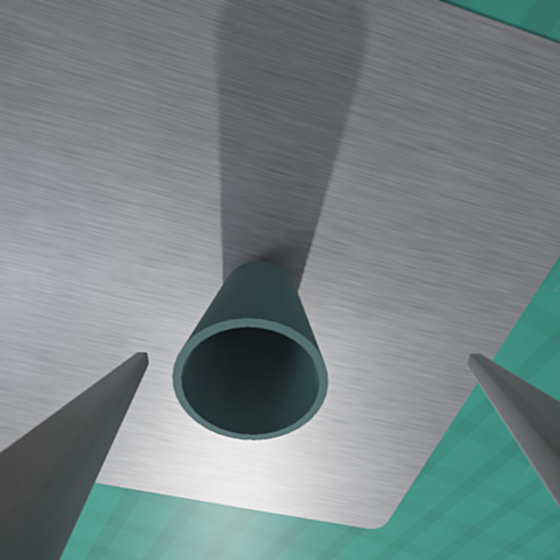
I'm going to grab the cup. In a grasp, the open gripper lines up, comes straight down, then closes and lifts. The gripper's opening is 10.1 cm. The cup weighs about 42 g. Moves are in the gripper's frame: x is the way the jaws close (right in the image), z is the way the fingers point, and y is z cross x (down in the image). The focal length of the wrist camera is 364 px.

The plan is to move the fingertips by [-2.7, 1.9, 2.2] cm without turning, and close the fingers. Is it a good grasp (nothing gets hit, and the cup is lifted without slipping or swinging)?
Yes.

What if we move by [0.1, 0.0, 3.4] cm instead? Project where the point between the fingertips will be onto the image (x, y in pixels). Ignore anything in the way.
[304, 305]

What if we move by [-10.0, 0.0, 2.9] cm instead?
[44, 310]

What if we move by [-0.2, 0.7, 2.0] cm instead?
[299, 340]

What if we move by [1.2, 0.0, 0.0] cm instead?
[346, 358]

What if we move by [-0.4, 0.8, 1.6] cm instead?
[293, 349]

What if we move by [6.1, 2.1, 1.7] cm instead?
[461, 375]

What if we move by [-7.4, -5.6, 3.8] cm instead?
[91, 156]

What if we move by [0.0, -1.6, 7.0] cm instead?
[299, 237]
